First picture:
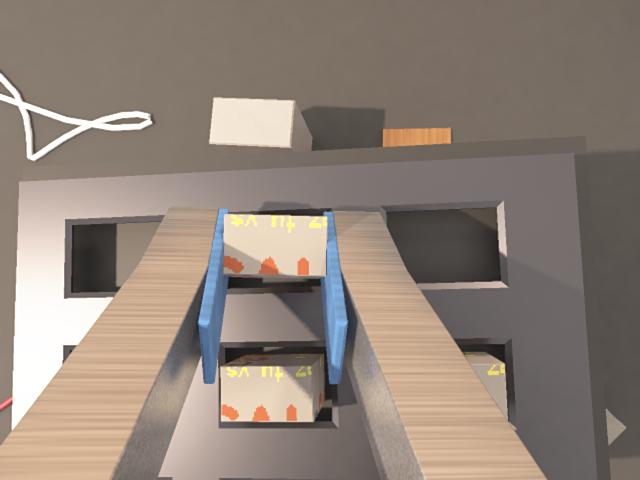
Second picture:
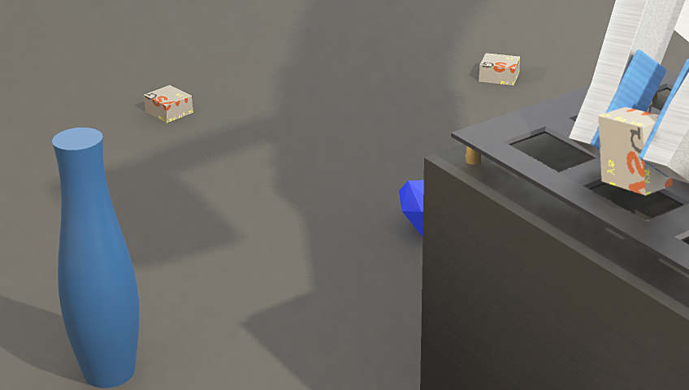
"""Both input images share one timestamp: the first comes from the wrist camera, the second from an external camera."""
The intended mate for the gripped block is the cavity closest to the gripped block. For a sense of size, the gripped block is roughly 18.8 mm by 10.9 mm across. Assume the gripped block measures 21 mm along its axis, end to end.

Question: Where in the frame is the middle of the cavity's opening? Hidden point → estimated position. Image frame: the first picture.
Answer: (274, 251)
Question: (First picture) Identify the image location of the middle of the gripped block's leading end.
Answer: (275, 252)
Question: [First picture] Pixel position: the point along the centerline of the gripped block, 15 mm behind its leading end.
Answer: (275, 247)
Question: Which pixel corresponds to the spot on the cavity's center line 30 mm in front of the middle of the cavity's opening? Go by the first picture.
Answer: (240, 238)
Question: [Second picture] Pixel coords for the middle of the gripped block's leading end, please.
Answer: (636, 183)
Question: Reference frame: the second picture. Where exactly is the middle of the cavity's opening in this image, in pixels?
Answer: (636, 194)
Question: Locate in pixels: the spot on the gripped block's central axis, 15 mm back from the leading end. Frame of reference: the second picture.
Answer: (634, 136)
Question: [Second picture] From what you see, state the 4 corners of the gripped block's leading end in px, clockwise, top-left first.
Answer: (601, 181), (628, 172), (672, 185), (645, 195)
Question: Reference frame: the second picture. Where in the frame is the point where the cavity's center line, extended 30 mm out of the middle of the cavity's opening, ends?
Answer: (646, 104)
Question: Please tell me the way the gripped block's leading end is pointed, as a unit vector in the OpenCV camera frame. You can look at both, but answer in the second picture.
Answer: [0.12, 0.93, 0.34]
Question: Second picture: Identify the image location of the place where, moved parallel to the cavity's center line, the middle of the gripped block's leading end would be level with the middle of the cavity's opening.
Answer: (635, 192)
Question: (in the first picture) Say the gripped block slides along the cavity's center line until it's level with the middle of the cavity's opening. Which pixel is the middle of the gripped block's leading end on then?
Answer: (278, 253)
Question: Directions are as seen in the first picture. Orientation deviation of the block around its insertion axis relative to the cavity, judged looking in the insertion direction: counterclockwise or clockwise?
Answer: clockwise
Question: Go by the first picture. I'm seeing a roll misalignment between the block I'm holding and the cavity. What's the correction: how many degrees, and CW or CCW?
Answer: 2.3° CCW
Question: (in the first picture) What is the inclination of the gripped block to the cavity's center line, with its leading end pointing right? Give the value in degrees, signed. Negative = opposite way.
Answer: -11.5
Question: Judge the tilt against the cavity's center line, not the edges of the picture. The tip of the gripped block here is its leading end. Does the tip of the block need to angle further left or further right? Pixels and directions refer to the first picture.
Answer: Further right
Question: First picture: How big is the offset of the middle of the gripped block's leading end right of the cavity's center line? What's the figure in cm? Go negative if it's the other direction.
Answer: 0.08
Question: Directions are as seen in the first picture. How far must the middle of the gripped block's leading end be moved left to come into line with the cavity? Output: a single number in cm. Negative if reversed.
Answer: 0.08
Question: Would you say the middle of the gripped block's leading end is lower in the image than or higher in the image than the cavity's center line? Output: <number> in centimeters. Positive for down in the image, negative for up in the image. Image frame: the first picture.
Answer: 0.05
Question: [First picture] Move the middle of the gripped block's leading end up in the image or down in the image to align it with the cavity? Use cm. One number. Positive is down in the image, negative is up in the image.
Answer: -0.05
